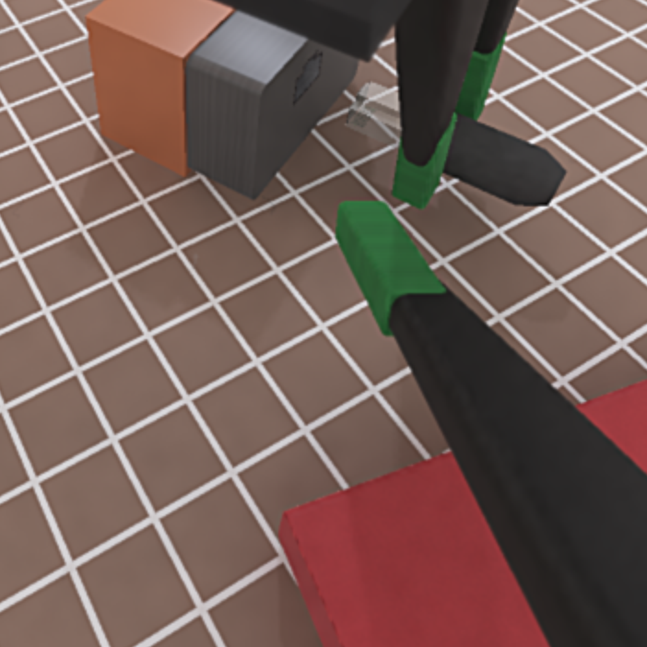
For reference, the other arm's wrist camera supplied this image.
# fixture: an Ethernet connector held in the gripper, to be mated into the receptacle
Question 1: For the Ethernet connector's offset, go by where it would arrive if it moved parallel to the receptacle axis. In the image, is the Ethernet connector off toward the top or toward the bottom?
Bottom
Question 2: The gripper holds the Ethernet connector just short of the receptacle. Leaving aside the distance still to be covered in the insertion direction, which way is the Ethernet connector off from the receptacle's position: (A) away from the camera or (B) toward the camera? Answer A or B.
A
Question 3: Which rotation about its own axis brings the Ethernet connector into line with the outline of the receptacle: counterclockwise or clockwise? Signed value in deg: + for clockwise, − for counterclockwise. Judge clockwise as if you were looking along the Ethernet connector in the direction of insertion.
1
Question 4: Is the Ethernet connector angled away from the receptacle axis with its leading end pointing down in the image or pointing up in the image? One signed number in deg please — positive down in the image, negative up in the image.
-1
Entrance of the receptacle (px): (308, 77)
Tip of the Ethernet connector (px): (357, 103)
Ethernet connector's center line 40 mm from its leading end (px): (515, 170)
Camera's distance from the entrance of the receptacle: 19.8 cm
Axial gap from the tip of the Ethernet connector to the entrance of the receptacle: 12 mm
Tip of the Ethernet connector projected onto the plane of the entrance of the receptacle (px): (316, 86)
